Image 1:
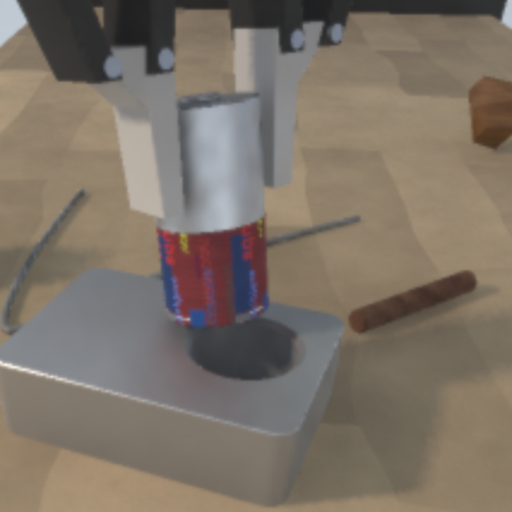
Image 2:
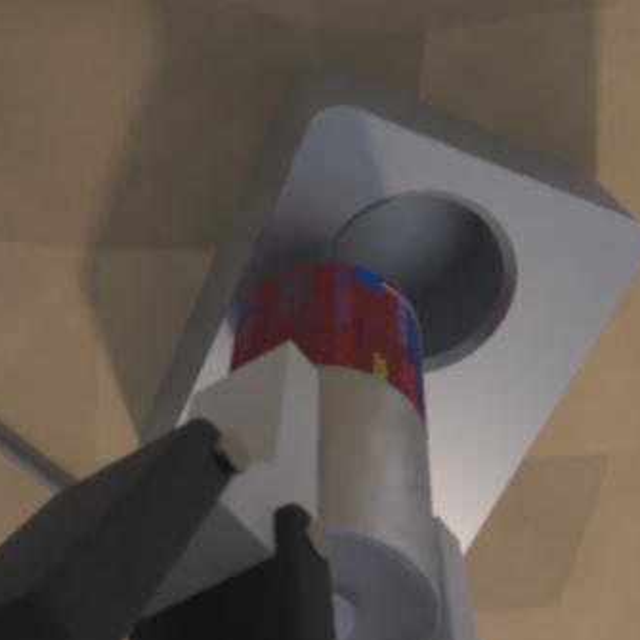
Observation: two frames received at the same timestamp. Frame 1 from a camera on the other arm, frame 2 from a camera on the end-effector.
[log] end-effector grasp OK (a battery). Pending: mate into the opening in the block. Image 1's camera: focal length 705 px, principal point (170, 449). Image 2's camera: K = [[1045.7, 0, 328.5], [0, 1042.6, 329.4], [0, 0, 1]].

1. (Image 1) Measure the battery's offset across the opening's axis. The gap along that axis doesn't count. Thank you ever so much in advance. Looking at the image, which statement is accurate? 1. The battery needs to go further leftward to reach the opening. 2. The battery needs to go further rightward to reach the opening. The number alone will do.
2
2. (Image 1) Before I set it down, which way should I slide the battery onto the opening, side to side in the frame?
Right
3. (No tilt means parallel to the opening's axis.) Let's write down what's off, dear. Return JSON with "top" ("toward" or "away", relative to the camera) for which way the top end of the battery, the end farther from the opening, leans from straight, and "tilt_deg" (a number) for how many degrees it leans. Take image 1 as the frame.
{"top": "away", "tilt_deg": 9}
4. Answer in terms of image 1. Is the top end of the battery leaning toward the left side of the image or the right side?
Left side
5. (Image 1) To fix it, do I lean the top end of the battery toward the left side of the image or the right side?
Right side
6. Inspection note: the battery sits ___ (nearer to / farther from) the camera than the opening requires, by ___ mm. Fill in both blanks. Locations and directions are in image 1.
Farther from, 15.5 mm
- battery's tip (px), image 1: (217, 308)
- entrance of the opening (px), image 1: (245, 345)
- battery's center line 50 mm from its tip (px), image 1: (204, 142)
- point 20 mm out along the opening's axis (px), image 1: (250, 287)
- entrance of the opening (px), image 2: (416, 286)
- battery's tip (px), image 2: (327, 339)
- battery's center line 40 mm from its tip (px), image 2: (319, 499)
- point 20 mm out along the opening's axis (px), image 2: (442, 341)
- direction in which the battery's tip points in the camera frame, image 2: [0.03, -0.58, 0.81]
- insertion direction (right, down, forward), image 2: [-0.14, -0.48, 0.87]
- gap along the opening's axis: 3.8 mm
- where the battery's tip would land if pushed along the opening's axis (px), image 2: (325, 329)
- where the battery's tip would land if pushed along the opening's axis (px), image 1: (216, 318)
